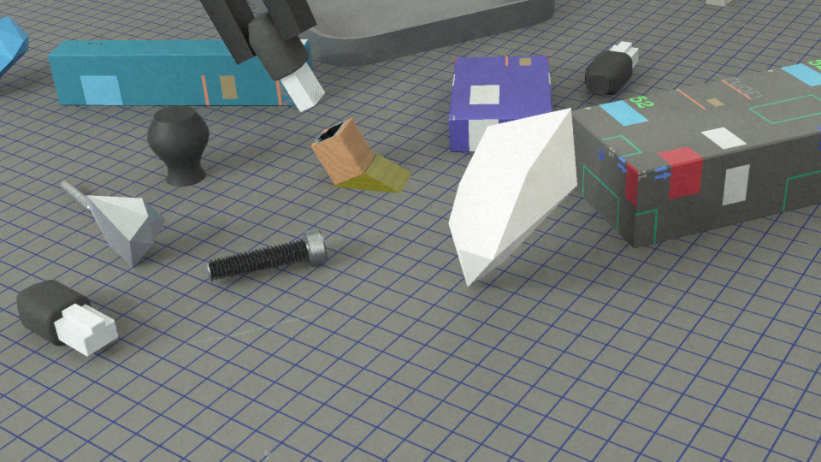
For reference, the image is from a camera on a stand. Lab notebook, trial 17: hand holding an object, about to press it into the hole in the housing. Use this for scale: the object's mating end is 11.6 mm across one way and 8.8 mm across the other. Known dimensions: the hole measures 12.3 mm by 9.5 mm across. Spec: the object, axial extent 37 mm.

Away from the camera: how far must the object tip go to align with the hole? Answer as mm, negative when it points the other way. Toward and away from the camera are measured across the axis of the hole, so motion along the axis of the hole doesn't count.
0.1
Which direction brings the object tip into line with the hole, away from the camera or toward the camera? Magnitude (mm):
away, 0.1 mm
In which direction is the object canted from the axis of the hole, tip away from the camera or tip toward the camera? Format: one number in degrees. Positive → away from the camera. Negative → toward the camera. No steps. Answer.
0.6
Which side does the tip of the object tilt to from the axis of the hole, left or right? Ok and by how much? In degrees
right, 0.4°
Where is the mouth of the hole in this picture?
(331, 132)
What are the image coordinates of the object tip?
(313, 102)
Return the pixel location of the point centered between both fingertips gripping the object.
(277, 45)
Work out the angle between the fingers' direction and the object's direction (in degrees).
9.8°
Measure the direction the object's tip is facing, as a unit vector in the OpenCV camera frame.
[0.49, 0.80, 0.35]
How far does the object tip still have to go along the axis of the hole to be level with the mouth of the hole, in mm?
13.3 mm
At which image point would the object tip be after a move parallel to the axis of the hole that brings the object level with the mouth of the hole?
(331, 132)
